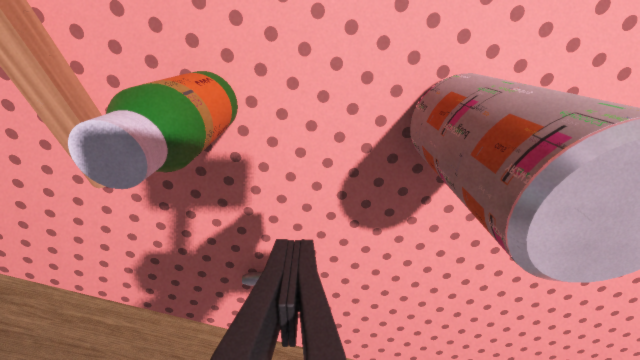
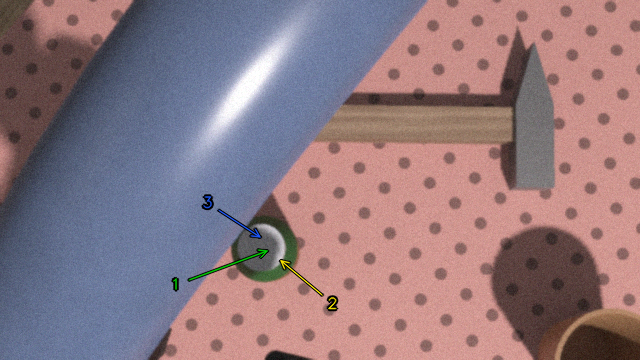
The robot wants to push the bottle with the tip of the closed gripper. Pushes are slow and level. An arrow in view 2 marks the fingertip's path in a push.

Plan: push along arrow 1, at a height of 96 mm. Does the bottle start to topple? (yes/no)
yes
